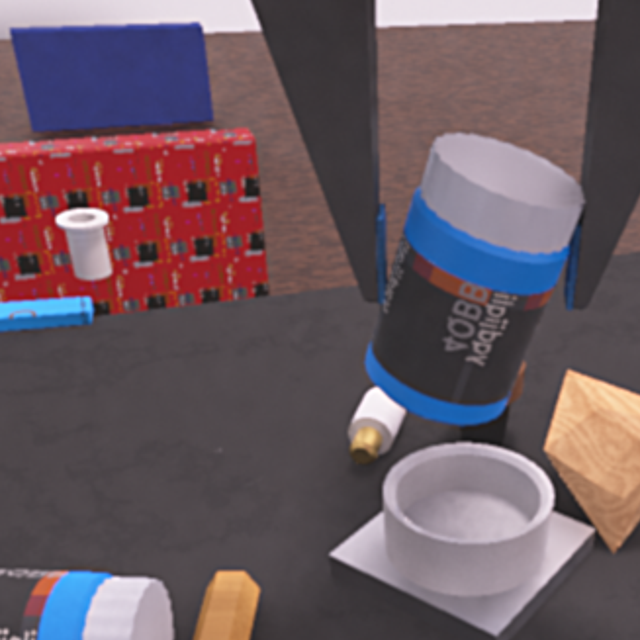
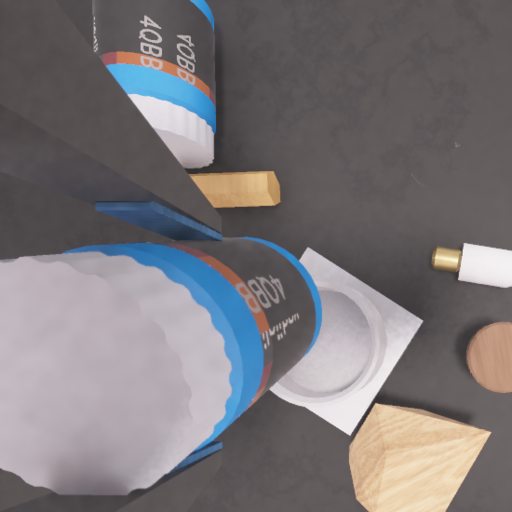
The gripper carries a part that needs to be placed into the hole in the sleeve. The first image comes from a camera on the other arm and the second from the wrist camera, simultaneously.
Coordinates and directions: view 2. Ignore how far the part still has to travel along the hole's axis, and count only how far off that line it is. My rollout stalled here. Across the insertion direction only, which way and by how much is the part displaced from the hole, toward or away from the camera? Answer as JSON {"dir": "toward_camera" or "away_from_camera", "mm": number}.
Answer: {"dir": "away_from_camera", "mm": 5.8}

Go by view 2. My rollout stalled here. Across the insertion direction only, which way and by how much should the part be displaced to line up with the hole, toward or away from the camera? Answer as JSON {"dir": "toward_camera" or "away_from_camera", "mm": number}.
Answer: {"dir": "toward_camera", "mm": 5.8}

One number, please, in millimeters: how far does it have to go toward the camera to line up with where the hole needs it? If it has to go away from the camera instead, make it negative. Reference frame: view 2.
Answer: +5.8 mm

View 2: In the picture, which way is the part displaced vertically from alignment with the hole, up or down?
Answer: Up

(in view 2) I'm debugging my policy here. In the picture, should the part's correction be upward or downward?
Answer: Downward

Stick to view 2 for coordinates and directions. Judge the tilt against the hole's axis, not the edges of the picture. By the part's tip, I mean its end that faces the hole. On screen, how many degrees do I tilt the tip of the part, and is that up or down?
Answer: 15.7°, down

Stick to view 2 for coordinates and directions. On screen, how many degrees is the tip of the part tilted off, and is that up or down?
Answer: 15.7°, up

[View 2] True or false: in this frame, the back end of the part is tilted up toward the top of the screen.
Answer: False
